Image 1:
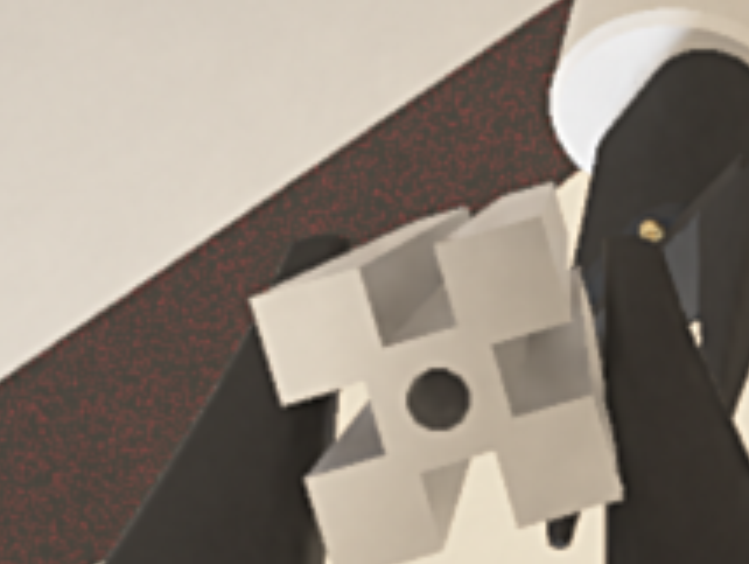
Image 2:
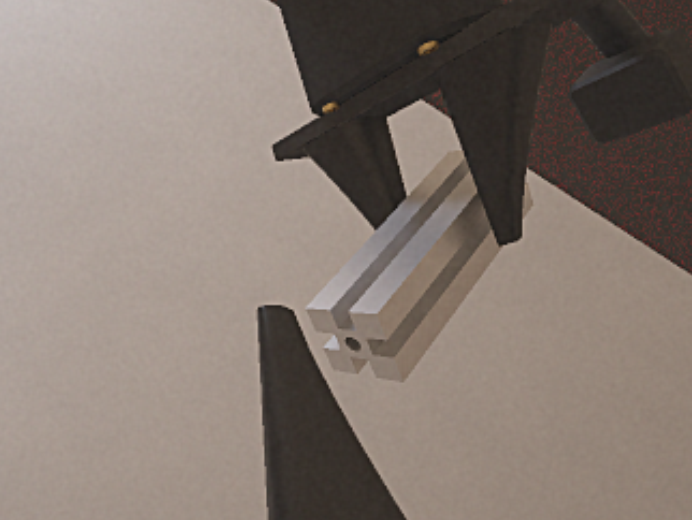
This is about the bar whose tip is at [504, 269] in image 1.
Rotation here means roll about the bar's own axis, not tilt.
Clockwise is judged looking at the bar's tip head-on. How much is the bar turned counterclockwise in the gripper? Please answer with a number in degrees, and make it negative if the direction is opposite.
-15.9
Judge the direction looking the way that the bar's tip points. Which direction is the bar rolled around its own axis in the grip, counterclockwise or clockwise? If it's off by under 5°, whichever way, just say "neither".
counterclockwise
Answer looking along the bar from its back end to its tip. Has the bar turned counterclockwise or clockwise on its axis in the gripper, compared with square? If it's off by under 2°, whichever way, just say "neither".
counterclockwise
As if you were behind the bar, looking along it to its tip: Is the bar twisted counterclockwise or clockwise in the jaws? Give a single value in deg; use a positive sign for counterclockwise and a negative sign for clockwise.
15.9
